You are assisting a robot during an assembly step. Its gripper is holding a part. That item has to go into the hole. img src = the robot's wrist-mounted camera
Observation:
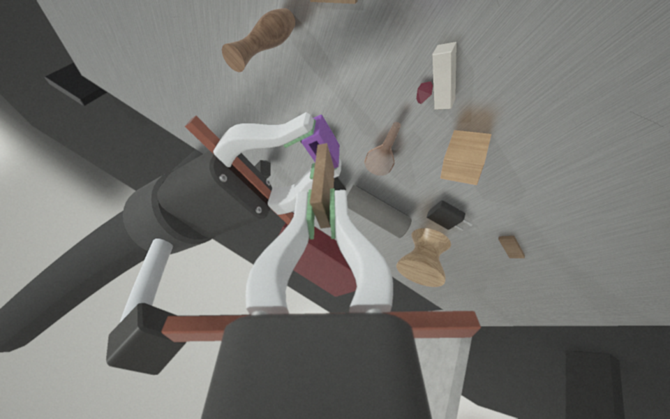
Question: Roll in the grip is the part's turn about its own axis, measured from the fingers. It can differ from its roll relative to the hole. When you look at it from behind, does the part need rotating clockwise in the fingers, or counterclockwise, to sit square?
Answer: clockwise

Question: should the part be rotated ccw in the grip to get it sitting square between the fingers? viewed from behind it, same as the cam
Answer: no

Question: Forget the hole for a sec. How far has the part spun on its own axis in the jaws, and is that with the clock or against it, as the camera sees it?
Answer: 12 degrees against the clock

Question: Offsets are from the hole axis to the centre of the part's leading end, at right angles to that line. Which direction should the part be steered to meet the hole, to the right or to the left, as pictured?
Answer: It should be steered to the left.

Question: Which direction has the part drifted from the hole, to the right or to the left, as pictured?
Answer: It has drifted to the right.

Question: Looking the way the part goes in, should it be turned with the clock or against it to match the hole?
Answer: Against it

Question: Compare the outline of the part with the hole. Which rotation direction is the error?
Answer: Clockwise
